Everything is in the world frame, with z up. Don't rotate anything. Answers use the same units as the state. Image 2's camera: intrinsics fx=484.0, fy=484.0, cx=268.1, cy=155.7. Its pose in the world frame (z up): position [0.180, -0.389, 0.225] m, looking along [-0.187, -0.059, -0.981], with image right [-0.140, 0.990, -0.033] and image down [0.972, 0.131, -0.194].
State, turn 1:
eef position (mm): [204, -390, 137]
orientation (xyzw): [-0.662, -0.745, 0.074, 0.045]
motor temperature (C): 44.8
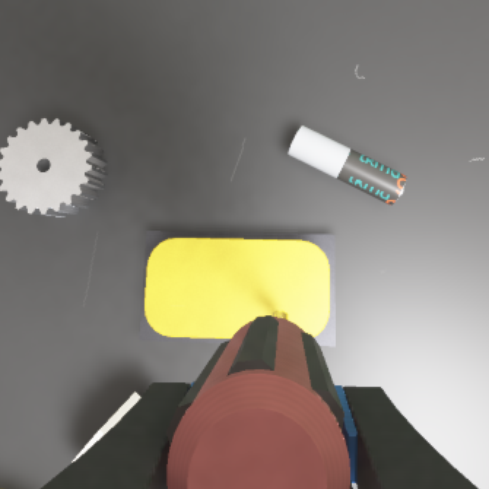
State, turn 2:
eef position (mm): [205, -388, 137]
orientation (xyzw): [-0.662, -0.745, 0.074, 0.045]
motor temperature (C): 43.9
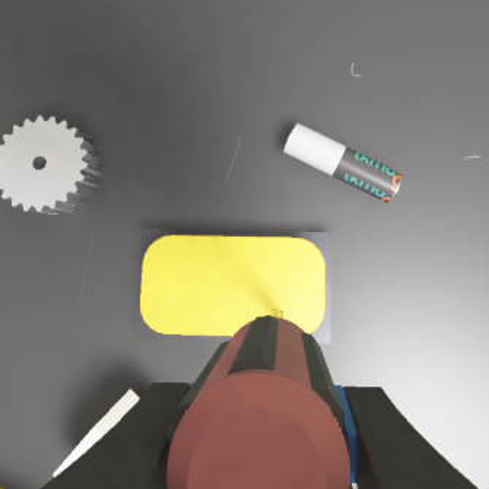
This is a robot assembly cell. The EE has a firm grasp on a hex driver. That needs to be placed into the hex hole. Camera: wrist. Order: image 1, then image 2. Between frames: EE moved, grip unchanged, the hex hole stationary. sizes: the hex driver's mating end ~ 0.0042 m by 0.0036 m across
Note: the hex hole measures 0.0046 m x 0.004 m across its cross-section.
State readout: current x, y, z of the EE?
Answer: [205, -388, 137]

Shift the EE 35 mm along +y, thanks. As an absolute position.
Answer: [205, -353, 137]

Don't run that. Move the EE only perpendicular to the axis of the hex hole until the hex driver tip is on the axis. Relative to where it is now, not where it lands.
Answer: [0, 0, 0]
